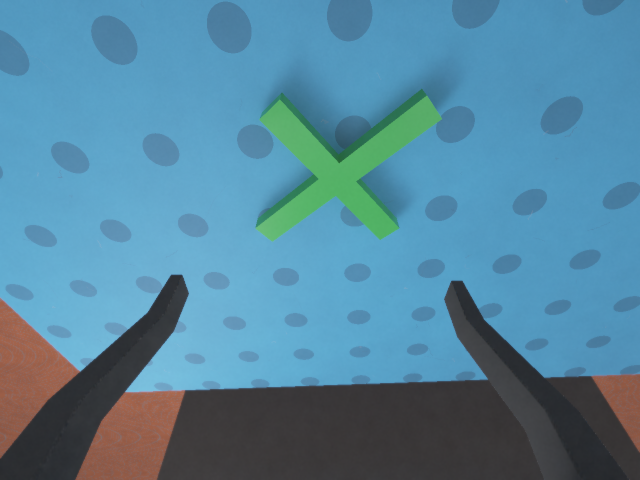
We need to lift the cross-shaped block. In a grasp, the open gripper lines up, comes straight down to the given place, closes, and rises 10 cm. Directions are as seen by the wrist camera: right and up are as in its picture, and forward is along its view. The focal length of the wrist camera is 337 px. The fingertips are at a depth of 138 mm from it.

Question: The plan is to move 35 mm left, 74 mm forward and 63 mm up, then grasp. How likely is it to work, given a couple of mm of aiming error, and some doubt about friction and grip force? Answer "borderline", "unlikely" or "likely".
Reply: unlikely
